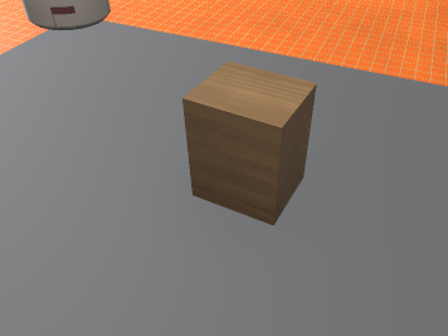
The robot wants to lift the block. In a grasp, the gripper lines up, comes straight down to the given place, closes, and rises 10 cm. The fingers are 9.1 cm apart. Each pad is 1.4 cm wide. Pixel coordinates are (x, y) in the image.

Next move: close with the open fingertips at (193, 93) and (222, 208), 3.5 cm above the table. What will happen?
It slips out as the fingers close.
